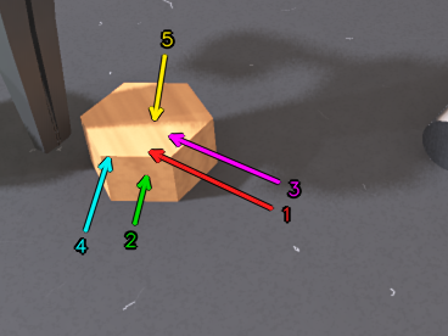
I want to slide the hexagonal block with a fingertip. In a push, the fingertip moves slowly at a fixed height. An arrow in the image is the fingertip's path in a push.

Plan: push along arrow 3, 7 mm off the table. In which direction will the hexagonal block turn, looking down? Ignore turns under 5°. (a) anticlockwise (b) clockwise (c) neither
a
